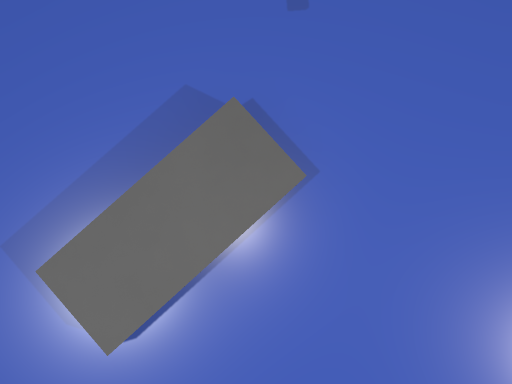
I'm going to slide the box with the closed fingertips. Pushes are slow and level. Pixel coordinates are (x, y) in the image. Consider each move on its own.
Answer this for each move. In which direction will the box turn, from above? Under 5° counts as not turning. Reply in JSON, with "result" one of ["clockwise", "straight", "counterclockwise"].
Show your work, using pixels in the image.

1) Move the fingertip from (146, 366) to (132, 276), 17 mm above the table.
Center of mass: (176, 223)
Looking along the push, its line passes 37 mm left of the center of mass.
Pushing on the left turns it clockwise.
Answer: {"result": "clockwise"}

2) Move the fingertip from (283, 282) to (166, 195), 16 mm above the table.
Center of mass: (176, 223)
Looking along the push, its line passes 12 mm right of the center of mass.
Pushing on the right turns it counterclockwise.
Answer: {"result": "counterclockwise"}

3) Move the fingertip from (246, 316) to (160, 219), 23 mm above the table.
Center of mass: (176, 223)
Looking along the push, its line passes 6 mm left of the center of mass.
Pushing on the left turns it clockwise.
Answer: {"result": "clockwise"}
